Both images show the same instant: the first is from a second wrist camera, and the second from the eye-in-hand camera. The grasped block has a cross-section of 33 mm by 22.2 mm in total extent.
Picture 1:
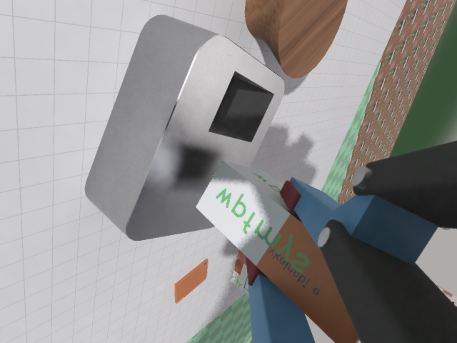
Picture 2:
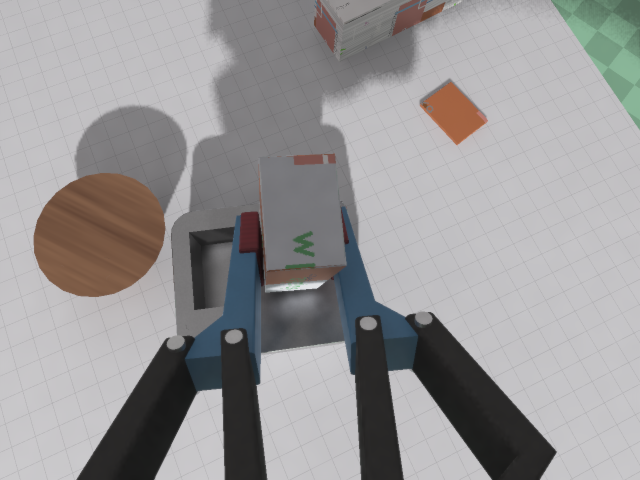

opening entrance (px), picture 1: (244, 111)
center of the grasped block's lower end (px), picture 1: (231, 187)
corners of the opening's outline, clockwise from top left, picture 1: (234, 70), (274, 94), (251, 142), (208, 131)
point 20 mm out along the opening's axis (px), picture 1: (282, 129)
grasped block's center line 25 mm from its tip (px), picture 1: (273, 222)
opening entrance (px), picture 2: (219, 266)
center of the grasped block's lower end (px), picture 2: (288, 252)
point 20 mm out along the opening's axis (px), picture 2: (210, 256)
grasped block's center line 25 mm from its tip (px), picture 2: (291, 241)
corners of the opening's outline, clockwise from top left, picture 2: (188, 232), (243, 225), (251, 302), (194, 310)
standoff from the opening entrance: 10.5 mm
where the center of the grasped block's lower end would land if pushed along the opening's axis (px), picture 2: (288, 257)
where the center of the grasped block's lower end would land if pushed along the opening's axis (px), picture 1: (214, 175)

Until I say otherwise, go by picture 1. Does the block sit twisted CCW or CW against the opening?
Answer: It sits twisted 2.3° CW.

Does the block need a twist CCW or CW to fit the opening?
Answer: It needs a 2.3° twist CCW.

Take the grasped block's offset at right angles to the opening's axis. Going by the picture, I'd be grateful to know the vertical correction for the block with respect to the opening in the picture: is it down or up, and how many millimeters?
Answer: Up, 31.1 mm

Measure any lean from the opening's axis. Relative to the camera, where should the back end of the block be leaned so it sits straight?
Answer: Away from the camera

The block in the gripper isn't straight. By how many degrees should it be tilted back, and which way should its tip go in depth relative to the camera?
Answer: 3.7°, tip toward the camera
